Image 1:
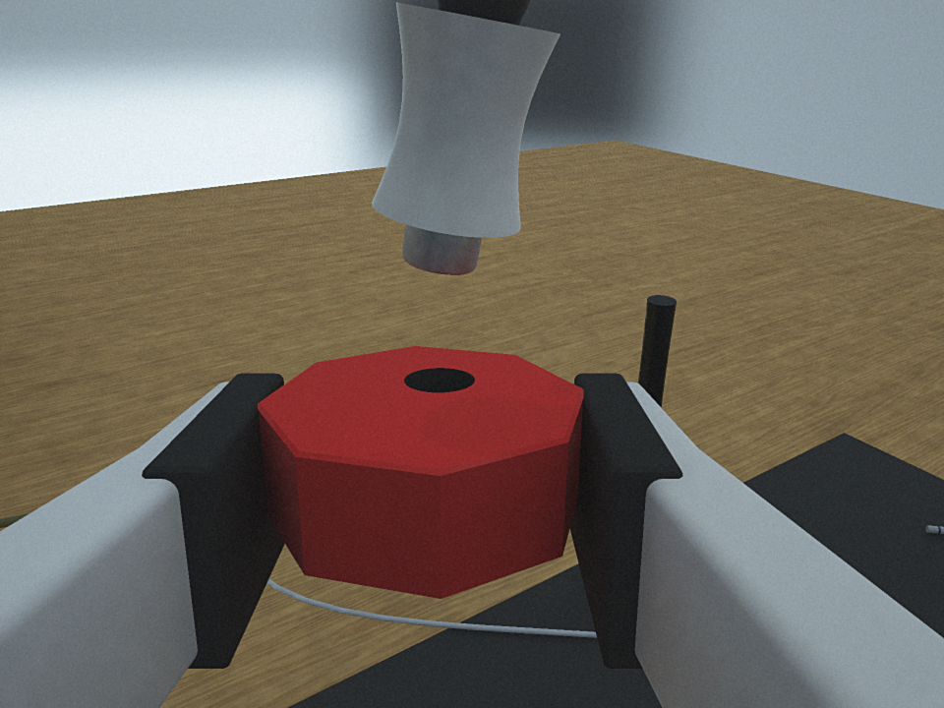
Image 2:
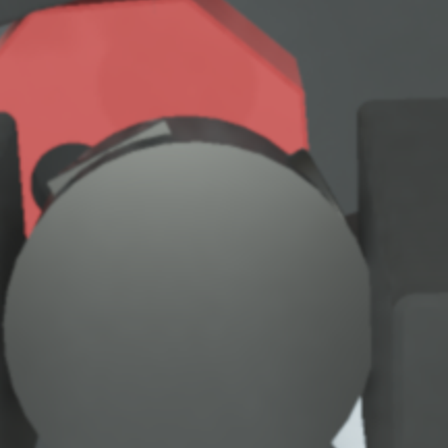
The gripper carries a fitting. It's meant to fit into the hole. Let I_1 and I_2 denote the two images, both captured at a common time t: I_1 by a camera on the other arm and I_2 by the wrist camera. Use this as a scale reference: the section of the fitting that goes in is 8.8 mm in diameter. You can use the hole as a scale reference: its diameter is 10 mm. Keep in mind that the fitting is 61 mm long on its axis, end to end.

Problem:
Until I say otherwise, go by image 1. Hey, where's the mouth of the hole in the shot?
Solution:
(439, 379)
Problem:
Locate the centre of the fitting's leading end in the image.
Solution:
(438, 262)
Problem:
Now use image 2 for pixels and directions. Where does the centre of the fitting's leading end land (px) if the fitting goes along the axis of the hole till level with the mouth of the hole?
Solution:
(180, 141)
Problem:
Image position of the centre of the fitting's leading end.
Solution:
(178, 196)
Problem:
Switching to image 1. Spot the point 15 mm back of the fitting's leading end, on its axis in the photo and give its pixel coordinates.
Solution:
(460, 131)
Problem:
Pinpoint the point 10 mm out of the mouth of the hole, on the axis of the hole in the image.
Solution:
(438, 311)
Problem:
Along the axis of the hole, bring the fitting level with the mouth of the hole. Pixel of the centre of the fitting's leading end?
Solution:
(440, 416)
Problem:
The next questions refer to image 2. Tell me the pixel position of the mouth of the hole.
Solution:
(74, 184)
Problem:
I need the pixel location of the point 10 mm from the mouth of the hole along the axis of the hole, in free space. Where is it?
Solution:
(67, 213)
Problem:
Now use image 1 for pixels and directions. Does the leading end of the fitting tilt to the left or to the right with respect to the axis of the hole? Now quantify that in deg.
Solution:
9.4 degrees left
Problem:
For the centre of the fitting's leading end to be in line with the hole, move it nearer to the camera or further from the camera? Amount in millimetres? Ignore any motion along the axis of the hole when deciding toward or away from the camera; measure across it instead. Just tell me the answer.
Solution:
13 mm further
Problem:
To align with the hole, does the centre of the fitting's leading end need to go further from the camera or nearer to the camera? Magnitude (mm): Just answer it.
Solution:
13 mm further
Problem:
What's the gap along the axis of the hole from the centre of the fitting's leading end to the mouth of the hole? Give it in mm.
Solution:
19 mm
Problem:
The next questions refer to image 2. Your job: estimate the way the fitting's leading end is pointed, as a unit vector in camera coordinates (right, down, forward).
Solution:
[-0.09, -0.07, 0.99]
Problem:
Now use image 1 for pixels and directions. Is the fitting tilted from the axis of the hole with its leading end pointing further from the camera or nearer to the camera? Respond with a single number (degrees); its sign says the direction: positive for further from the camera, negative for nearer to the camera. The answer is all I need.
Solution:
5.7
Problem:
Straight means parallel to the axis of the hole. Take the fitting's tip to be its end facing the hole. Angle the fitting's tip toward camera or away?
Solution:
toward
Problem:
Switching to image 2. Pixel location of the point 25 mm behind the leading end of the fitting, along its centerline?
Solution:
(182, 235)
